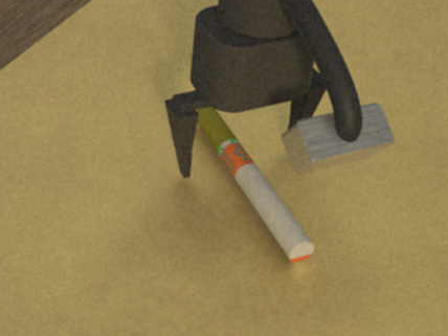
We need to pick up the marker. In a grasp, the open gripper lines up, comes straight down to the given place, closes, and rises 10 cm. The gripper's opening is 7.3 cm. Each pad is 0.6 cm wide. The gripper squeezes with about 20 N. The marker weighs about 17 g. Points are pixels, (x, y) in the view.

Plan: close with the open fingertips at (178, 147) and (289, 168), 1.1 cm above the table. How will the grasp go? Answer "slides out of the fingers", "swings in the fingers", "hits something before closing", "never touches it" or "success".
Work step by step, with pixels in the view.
Way in: clear.
The fingers overlap it by 0.5 cm from their tips.
They meet a corner or a slope.
That's too steep for friction to hold.
Answer: slides out of the fingers
